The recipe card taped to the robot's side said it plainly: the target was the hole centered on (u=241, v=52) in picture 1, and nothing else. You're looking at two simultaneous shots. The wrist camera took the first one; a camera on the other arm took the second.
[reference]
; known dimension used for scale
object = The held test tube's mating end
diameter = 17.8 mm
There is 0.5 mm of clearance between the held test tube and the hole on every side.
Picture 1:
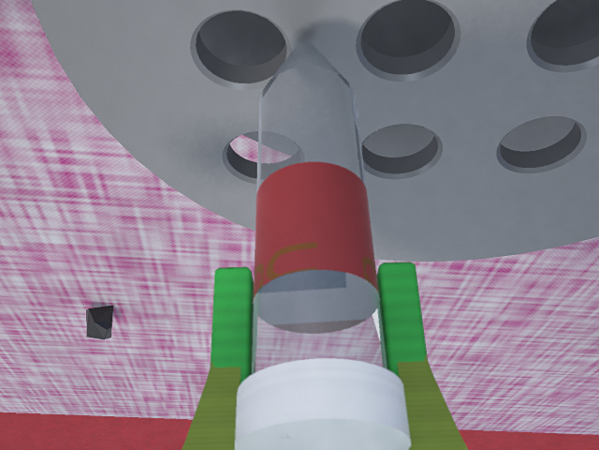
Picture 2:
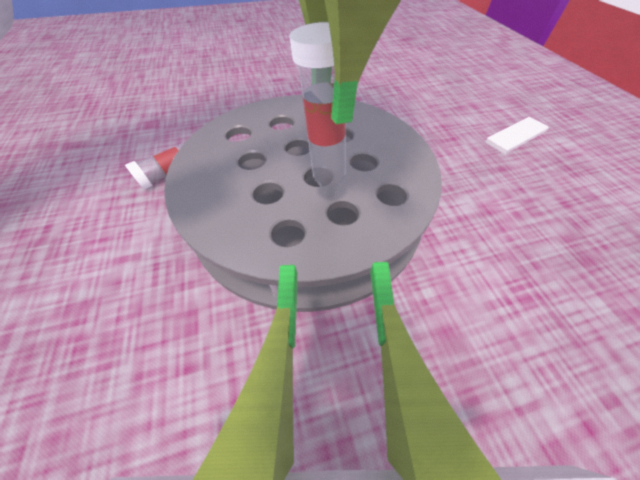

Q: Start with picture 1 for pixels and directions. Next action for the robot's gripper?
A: Tilt the held test tube's rear end 4° farther from the camera, pivoting on its tip. Shift the held test tube 13 mm left and 4 mm farther from the camera. Then slide it straight in.
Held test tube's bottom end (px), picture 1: (305,51)
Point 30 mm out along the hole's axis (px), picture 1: (229,166)
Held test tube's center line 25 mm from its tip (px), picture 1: (309,140)
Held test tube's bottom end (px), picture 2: (330,194)
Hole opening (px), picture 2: (342,211)
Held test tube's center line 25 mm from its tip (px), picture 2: (328,158)
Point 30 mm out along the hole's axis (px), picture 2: (346,169)
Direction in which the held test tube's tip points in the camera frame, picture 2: [0.06, 0.57, 0.82]
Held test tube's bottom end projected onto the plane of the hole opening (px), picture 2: (330,197)
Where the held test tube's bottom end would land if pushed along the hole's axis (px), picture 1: (305,43)

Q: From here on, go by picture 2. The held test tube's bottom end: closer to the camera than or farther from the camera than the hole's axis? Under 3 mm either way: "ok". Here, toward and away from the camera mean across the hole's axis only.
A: Farther
